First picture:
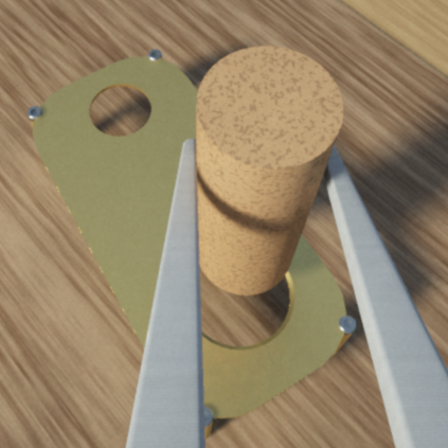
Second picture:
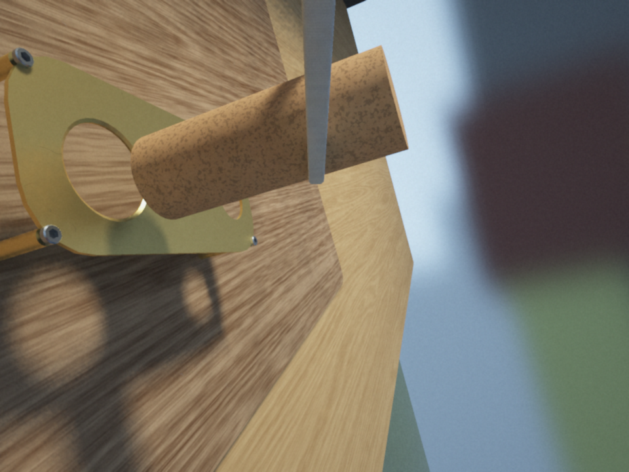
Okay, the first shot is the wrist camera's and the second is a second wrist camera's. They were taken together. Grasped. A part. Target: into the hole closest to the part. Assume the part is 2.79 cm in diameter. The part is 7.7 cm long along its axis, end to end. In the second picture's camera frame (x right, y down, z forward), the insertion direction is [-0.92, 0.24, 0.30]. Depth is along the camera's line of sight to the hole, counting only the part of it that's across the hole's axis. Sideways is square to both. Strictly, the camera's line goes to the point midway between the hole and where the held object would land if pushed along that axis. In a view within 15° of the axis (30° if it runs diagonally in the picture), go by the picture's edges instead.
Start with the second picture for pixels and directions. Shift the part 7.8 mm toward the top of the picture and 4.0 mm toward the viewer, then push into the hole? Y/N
Yes. It's already straight, so go ahead.
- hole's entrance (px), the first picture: (237, 292)
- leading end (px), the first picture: (244, 247)
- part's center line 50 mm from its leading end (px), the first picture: (258, 168)
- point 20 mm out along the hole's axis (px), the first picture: (241, 270)
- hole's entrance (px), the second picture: (109, 170)
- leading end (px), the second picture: (163, 178)
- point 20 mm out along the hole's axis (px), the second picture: (160, 151)
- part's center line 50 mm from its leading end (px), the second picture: (304, 129)
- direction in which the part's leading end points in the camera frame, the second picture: [-0.92, 0.24, 0.30]
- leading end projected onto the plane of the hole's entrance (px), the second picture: (128, 190)
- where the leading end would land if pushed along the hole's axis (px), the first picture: (241, 264)
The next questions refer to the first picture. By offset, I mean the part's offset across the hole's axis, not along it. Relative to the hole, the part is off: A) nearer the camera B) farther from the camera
B
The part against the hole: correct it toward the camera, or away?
toward the camera
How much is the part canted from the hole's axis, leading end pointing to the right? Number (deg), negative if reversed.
0
